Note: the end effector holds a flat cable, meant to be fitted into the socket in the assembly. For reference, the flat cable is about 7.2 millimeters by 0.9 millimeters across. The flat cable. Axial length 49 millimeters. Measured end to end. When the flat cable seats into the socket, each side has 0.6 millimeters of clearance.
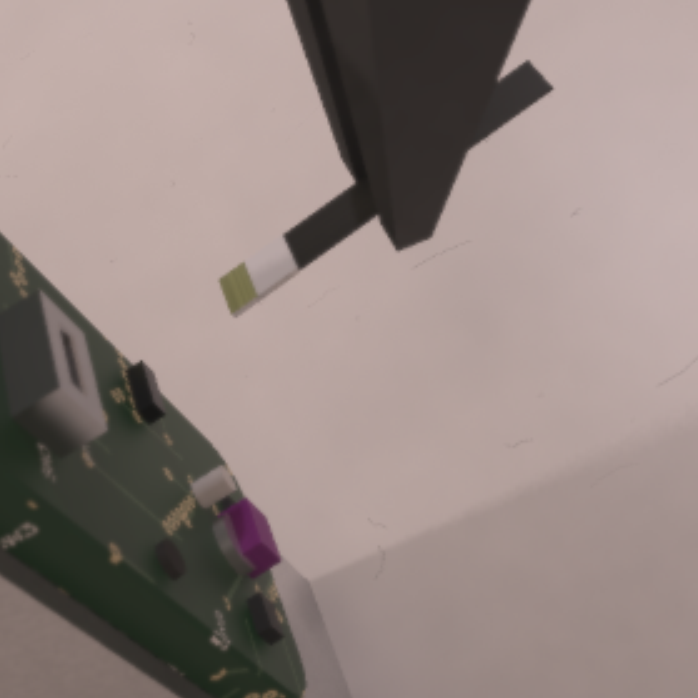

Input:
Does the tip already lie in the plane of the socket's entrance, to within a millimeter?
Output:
no
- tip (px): (226, 298)
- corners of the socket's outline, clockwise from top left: (59, 323), (72, 335), (86, 394), (73, 382)
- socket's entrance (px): (72, 358)
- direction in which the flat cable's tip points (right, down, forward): [-0.81, 0.58, -0.02]
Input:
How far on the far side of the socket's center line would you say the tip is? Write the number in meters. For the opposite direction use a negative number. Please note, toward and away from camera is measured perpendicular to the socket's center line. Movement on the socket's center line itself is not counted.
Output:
0.034
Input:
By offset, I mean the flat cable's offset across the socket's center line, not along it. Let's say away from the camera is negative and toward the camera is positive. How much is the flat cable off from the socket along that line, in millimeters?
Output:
-34 mm
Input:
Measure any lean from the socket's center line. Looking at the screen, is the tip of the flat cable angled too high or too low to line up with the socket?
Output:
Too low
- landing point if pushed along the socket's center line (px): (157, 341)
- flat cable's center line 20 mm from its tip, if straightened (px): (362, 215)
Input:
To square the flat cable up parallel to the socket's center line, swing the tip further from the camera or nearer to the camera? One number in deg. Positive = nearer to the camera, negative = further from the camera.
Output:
4
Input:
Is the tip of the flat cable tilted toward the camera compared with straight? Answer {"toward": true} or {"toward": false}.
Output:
{"toward": false}
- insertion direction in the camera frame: [-0.85, 0.52, -0.09]
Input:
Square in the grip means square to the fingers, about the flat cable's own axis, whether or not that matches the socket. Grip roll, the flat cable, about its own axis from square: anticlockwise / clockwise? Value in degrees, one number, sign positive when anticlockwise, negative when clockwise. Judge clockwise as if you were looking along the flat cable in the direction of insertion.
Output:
-16
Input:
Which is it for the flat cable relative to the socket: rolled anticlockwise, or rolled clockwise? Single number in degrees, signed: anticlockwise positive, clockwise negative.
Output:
-2
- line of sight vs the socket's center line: 74°
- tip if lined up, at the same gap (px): (162, 303)
